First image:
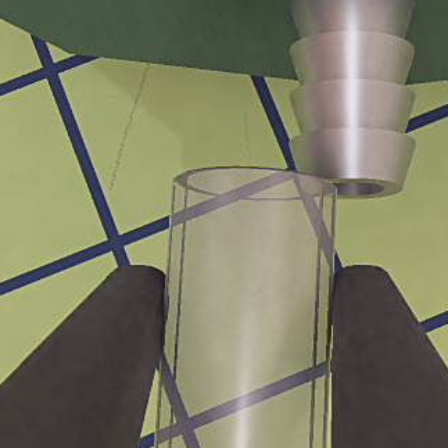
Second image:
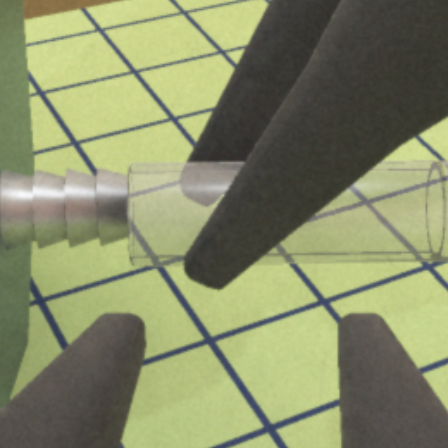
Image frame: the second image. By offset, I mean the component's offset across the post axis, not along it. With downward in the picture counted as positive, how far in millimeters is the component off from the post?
+1.6 mm
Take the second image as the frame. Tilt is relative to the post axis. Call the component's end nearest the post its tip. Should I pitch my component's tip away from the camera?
No.
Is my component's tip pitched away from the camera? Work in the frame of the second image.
Yes.
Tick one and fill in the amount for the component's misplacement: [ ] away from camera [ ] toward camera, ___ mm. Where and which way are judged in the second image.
Toward camera, 12.4 mm
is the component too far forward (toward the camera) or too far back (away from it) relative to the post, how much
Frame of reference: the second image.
too far forward, 12.4 mm
